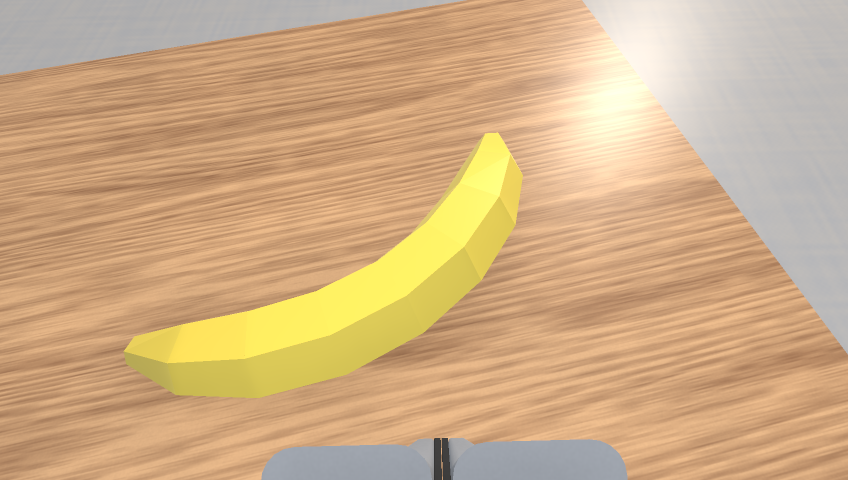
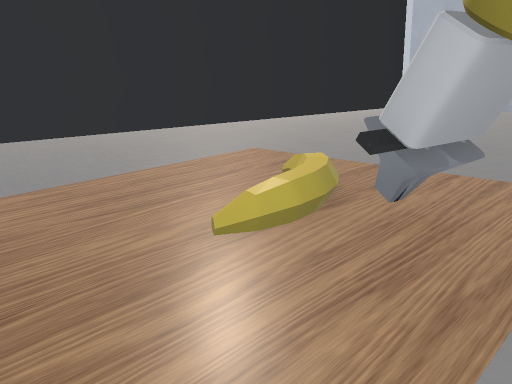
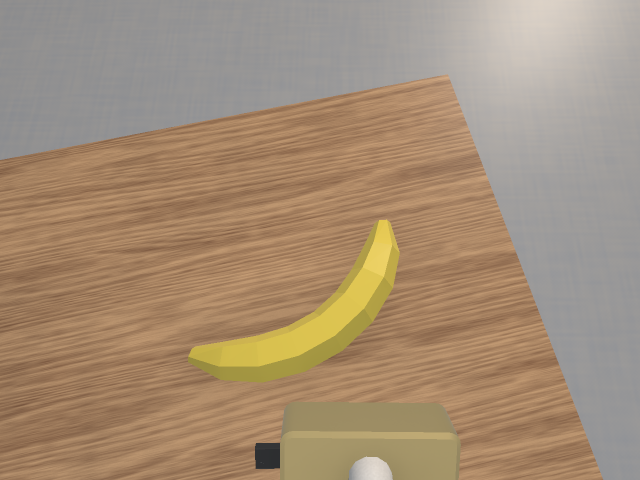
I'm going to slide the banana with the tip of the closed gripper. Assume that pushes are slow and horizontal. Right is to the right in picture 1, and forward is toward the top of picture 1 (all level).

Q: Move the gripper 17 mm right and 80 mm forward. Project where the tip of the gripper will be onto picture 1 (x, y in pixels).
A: (483, 226)

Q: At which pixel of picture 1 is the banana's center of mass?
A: (379, 278)

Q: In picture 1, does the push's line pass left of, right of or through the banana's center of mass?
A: Right of it

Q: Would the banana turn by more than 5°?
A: Yes
